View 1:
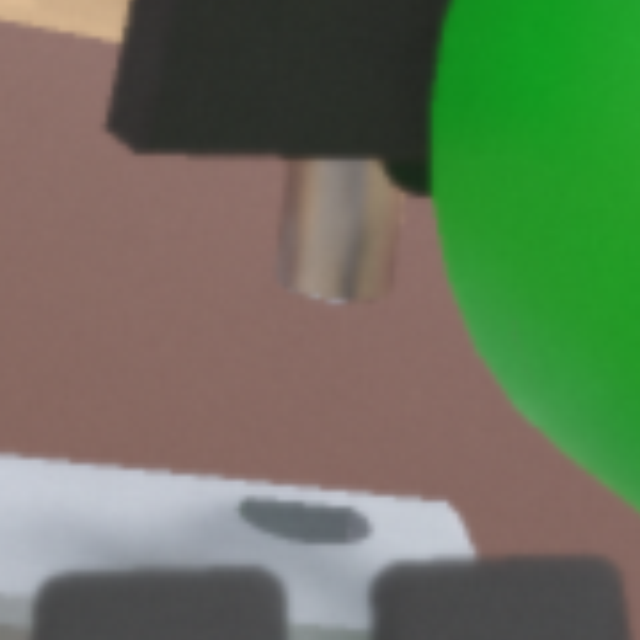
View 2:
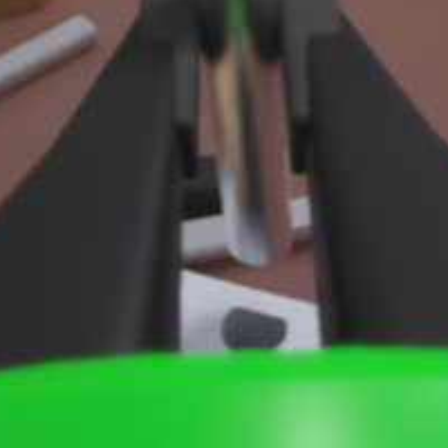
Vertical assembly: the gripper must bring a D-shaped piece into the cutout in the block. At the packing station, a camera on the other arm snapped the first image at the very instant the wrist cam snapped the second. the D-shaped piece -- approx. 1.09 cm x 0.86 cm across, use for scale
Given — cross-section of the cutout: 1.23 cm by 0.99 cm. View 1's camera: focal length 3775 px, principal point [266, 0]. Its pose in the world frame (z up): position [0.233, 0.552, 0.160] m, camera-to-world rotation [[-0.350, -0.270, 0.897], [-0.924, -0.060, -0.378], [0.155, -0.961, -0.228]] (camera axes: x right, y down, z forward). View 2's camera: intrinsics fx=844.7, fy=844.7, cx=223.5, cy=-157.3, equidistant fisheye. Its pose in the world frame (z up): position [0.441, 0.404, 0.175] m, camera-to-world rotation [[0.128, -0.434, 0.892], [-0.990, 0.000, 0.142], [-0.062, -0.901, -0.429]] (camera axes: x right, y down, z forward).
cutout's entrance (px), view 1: [305, 518]
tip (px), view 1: [332, 284]
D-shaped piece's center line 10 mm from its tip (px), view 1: [345, 177]
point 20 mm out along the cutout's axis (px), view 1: [340, 309]
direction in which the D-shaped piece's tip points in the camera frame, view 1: [-0.11, 0.97, 0.20]
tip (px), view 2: [260, 241]
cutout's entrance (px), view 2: [253, 328]
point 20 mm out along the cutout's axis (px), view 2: [249, 267]
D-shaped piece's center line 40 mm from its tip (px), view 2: [242, 57]
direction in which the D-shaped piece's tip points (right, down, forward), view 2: [0.09, 0.92, 0.39]
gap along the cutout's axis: 20 mm
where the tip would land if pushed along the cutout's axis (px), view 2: [263, 305]
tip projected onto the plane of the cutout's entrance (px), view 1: [297, 495]
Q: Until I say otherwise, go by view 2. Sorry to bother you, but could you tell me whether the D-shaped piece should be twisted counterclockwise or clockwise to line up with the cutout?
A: Clockwise
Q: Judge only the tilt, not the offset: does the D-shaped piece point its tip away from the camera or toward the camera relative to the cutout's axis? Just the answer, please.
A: toward
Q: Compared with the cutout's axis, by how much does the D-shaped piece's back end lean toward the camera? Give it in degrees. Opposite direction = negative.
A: -2.6
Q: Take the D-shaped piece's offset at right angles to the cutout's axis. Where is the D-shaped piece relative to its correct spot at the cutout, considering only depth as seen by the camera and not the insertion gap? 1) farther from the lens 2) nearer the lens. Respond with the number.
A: 1
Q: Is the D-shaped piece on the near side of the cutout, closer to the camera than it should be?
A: No
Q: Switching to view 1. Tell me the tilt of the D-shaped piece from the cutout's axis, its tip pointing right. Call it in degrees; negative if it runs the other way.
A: 2.7
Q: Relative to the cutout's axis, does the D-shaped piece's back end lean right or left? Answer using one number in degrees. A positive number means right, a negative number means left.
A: -2.7
